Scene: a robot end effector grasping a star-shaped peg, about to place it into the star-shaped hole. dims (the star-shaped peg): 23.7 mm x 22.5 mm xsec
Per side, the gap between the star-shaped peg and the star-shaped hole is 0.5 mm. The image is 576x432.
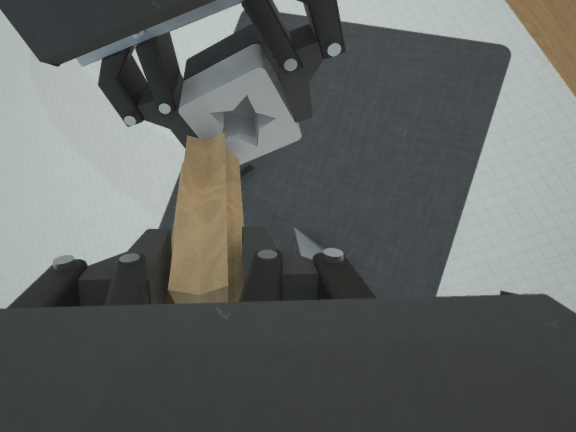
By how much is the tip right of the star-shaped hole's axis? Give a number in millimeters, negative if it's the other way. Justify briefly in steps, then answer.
Tip at (209, 154), star-shaped hole at (242, 124)
Gap along the axis ≈ 3.8 mm
Pushed straight in, it lands at (209, 148)
Its miss has a component of 33.0 px left
Scale that way ≈ 2.49 px/mm
Offset = 33.0 / 2.49 = 13.3 mm
Final answer: -13.3
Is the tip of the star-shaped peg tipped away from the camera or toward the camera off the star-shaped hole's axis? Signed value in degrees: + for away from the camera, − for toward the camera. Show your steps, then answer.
If it were straight, the star-shaped peg would be seen about 42° from end-on
It's seen about 38° from end-on
Its tail end leans 42 - 38 = 4° toward the camera, so its tip points away from the camera
Final answer: 4
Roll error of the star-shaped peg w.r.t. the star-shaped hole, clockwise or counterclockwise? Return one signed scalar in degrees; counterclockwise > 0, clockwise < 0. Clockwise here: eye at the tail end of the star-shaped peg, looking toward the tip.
-25
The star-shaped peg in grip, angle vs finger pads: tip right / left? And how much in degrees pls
0°
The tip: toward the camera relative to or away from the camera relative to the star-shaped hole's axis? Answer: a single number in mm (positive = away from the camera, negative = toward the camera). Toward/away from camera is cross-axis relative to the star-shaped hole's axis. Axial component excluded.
12.1
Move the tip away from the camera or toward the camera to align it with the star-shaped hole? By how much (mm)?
Toward, 12.1 mm
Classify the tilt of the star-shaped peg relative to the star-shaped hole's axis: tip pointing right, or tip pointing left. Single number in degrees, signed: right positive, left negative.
0
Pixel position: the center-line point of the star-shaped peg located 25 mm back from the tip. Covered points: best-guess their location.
(207, 198)
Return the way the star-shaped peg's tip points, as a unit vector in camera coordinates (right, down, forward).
[-0.03, -0.60, 0.80]
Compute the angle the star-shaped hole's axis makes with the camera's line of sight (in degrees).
37°
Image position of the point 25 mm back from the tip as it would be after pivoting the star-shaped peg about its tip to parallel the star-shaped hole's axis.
(207, 201)
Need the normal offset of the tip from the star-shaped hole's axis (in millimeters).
17.9 mm
